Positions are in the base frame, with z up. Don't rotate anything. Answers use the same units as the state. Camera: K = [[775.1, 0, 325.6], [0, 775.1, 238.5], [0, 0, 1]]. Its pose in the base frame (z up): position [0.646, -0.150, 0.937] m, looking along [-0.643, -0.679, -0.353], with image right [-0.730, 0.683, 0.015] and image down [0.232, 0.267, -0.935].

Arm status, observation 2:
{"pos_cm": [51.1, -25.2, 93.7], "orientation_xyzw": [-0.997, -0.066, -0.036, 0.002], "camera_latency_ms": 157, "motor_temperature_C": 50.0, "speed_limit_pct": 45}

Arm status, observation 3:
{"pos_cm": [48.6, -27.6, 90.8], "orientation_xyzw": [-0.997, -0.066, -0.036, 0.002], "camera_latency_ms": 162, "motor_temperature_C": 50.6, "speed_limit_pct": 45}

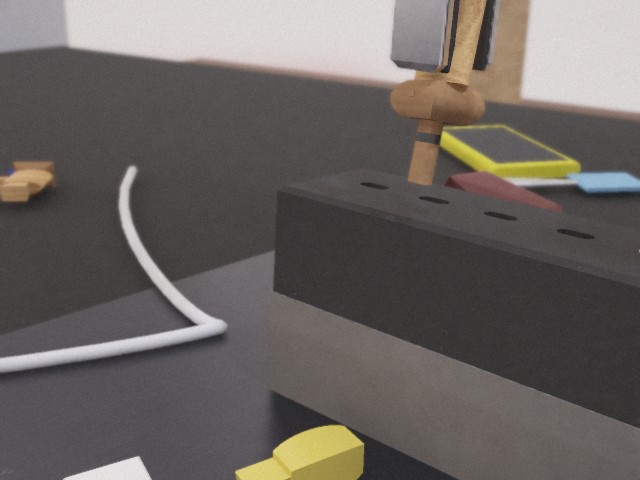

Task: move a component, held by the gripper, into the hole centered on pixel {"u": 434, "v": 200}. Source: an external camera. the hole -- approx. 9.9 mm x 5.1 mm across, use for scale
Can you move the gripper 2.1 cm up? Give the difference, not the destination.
[0.0, 0.0, 2.1]

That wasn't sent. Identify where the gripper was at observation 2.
[51.1, -25.2, 93.7]
